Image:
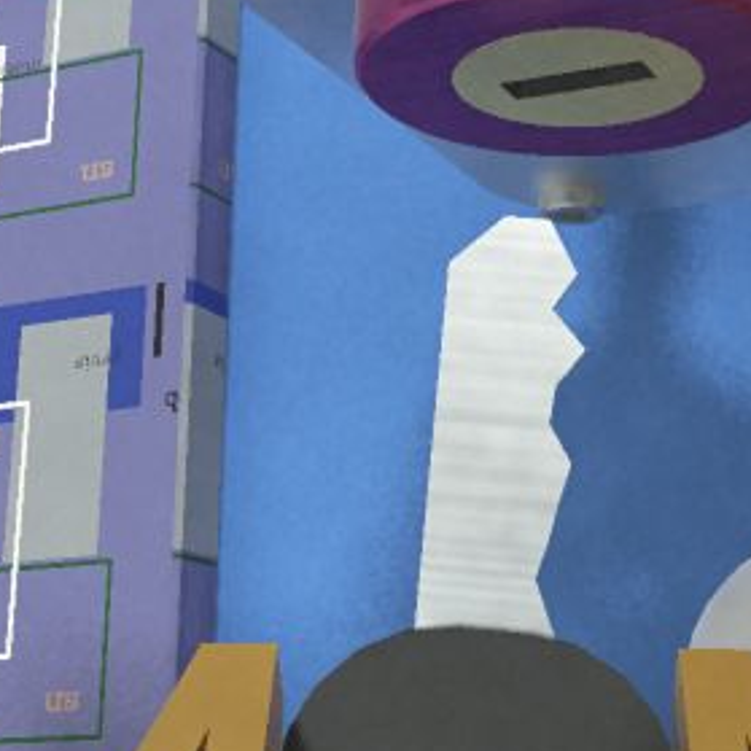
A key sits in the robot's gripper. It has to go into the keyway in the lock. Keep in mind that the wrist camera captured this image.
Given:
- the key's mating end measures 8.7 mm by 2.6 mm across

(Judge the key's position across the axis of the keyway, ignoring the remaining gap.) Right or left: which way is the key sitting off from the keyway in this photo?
left
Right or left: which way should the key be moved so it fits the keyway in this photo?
right
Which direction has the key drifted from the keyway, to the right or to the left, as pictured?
It has drifted to the left.
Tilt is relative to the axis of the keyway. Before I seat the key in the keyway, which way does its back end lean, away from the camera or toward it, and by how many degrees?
Away from the camera, by 7 degrees.
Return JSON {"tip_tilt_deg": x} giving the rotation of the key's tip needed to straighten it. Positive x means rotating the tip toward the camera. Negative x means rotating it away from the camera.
{"tip_tilt_deg": -7}
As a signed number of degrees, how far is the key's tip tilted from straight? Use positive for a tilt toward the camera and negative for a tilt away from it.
+7°
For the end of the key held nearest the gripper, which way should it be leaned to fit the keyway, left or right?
right
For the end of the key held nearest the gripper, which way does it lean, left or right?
left
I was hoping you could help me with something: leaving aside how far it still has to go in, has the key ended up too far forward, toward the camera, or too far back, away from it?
back
